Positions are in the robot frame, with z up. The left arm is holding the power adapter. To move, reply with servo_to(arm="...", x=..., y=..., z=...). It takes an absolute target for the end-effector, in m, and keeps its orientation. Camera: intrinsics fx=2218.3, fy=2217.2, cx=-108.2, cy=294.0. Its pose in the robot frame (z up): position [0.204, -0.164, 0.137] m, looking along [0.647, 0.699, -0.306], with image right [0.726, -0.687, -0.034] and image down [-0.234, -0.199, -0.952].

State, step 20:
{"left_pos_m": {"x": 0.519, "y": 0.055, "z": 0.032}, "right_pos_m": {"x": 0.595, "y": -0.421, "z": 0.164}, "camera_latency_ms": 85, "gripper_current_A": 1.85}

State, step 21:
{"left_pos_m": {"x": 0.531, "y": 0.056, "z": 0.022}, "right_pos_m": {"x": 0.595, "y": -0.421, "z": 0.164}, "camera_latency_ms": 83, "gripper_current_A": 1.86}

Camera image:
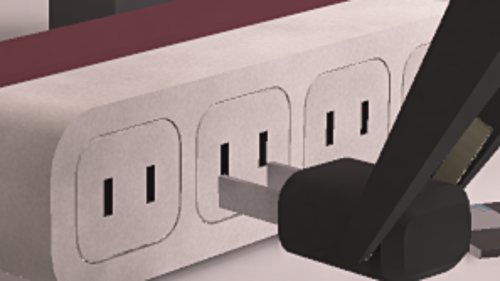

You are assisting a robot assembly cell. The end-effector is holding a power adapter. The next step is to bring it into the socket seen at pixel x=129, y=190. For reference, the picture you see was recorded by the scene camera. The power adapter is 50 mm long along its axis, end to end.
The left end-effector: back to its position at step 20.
servo_to(arm="left", x=0.519, y=0.055, z=0.032)
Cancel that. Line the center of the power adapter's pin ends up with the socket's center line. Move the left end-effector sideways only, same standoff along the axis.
servo_to(arm="left", x=0.517, y=0.056, z=0.020)
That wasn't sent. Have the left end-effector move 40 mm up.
servo_to(arm="left", x=0.531, y=0.056, z=0.062)
